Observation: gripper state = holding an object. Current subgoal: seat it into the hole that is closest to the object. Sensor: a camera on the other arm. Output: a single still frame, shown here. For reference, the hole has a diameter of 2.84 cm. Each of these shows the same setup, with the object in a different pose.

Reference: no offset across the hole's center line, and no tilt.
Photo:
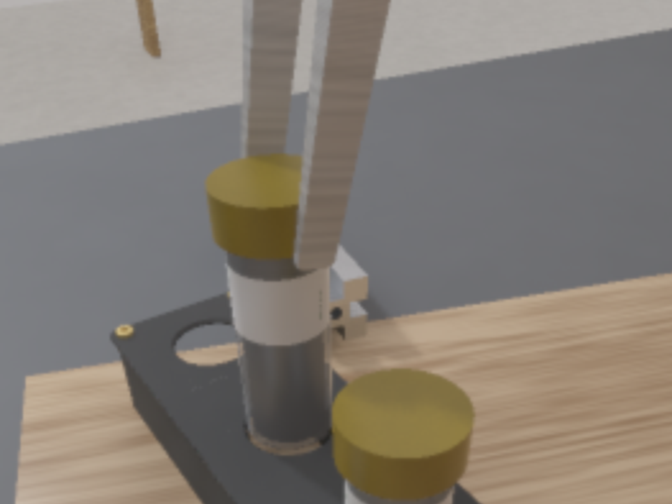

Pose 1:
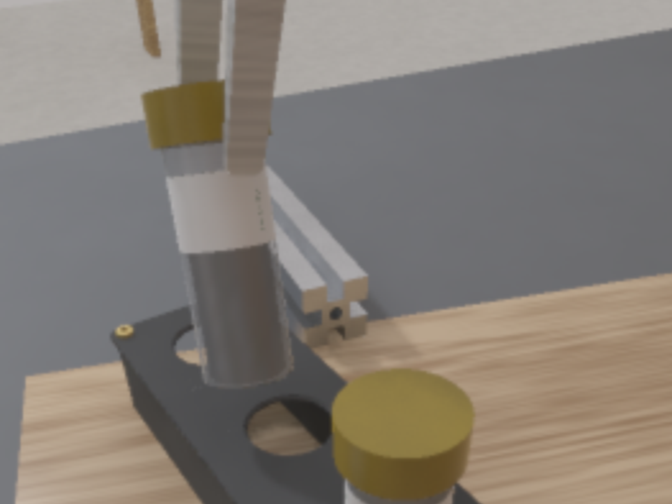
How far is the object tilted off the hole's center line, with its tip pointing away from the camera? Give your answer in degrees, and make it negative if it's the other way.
-21.0

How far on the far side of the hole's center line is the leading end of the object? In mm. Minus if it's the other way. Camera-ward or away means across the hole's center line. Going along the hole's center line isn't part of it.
+1.4

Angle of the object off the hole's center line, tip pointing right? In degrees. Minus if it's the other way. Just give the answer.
+2.8

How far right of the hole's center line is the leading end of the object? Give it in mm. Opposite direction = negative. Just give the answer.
-11.4
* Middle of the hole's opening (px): (290, 423)

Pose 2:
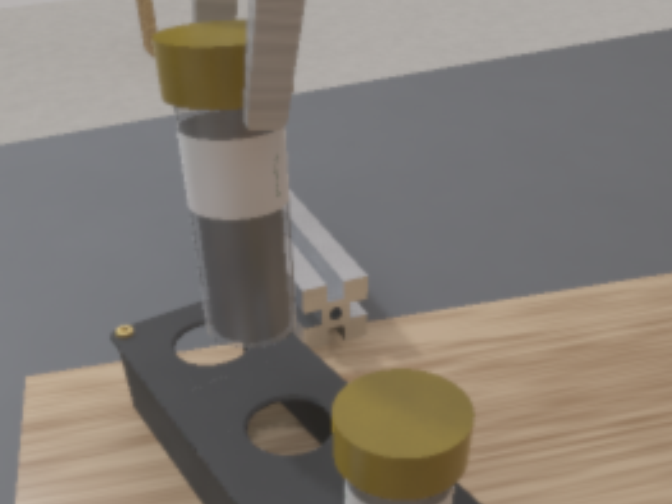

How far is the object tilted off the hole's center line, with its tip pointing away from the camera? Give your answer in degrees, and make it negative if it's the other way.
-3.5

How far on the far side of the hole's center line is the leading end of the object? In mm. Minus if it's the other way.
+12.2

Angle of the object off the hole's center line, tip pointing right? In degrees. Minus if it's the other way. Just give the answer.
-0.3

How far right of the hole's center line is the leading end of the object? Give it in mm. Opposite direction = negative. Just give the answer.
-9.1
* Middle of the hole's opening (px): (290, 423)

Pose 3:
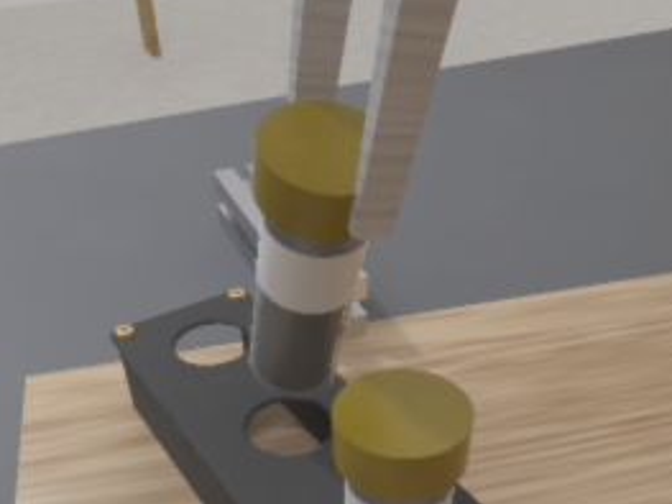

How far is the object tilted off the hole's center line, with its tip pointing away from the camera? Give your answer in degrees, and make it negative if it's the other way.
+16.6

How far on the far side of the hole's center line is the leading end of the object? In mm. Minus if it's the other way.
+8.6

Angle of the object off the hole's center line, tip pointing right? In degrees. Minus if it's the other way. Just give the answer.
-8.1

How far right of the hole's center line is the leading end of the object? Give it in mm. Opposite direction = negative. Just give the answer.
+2.3
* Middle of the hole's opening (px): (290, 423)

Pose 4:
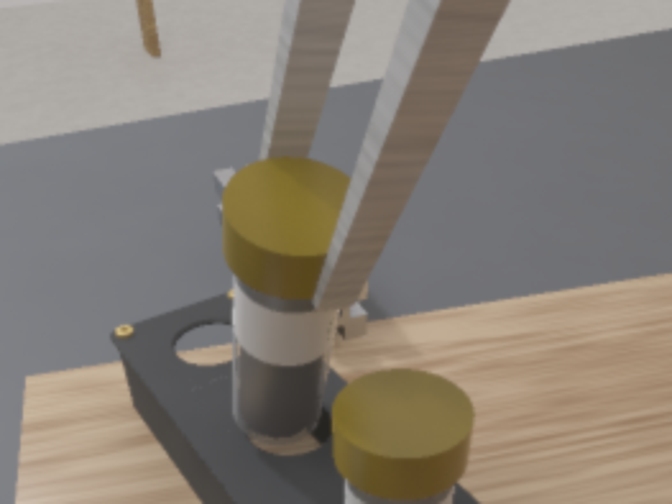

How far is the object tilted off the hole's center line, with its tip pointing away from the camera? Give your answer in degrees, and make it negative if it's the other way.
+15.9

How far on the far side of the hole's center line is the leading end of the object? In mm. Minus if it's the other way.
-1.5

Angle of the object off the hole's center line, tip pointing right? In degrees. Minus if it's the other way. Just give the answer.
-6.5

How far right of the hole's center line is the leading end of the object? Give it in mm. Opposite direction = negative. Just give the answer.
-4.1
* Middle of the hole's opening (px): (290, 423)

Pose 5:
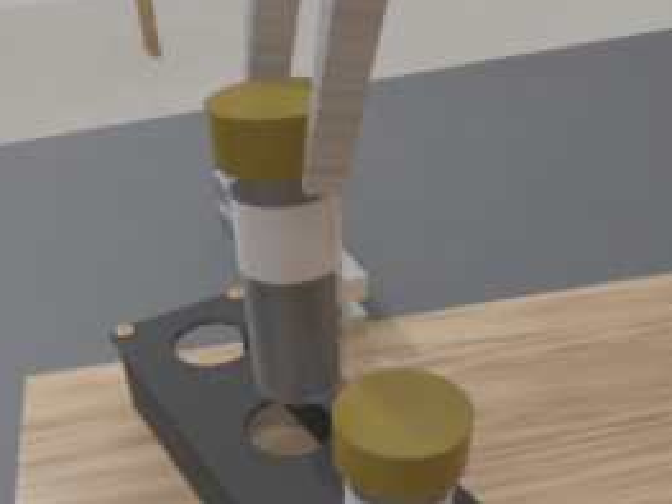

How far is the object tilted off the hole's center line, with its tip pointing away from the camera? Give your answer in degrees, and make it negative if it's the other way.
-1.9

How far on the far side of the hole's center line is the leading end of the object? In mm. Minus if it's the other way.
-3.7

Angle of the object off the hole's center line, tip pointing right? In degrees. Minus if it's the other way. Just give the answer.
+1.6

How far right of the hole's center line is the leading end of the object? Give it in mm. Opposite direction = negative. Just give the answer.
+4.6
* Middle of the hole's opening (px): (290, 423)
